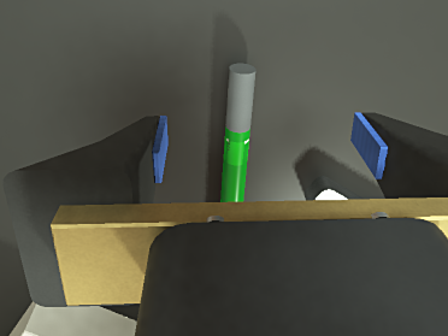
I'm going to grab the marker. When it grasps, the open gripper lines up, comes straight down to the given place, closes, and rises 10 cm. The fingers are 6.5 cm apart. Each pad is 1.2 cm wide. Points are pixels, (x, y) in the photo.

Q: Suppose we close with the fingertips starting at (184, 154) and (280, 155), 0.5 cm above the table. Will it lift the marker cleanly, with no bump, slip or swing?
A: Yes
